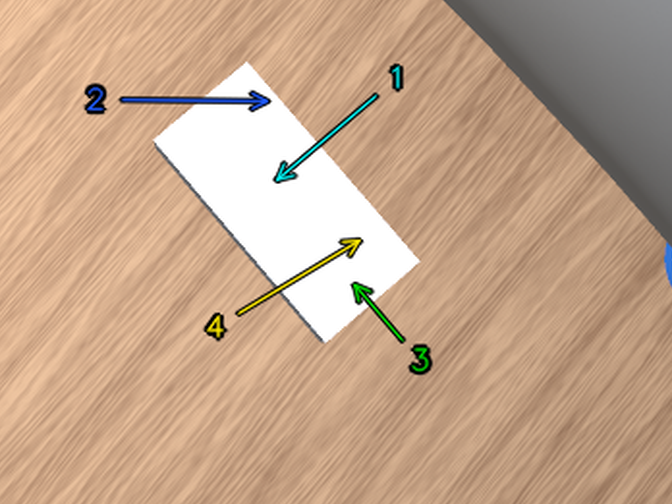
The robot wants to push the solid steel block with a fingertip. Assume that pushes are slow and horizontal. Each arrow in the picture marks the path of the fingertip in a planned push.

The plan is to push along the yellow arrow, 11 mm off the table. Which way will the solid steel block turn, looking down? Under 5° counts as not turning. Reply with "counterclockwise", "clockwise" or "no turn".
counterclockwise
